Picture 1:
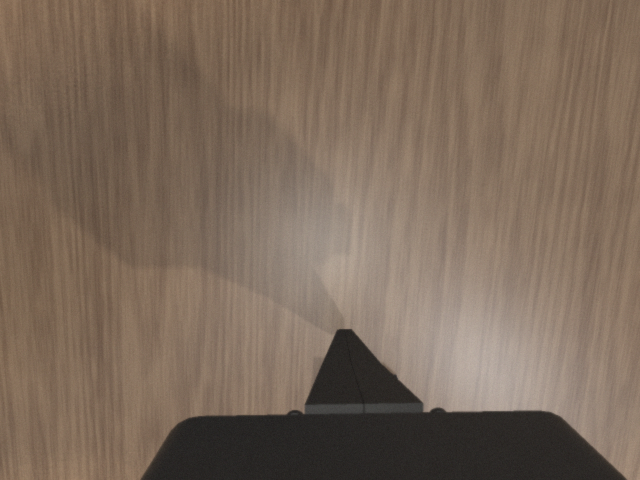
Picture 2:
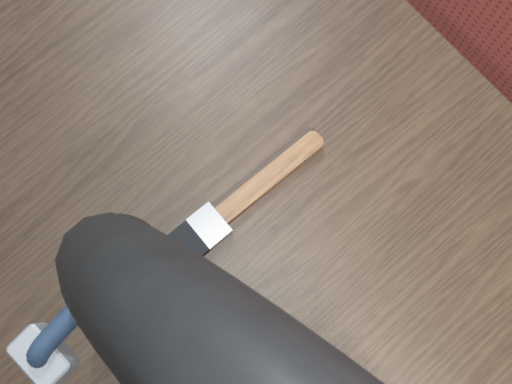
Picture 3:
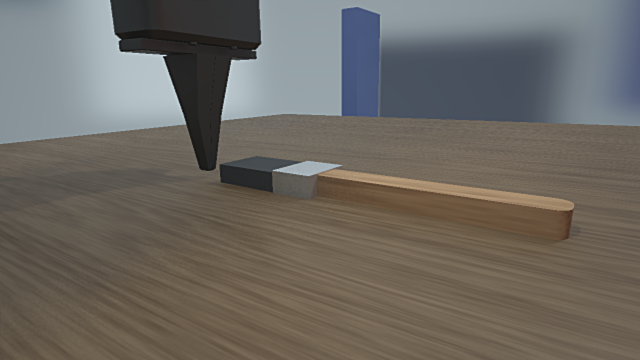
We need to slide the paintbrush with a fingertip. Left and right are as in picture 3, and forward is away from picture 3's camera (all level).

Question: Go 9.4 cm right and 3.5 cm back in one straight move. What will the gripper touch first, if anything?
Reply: The paintbrush
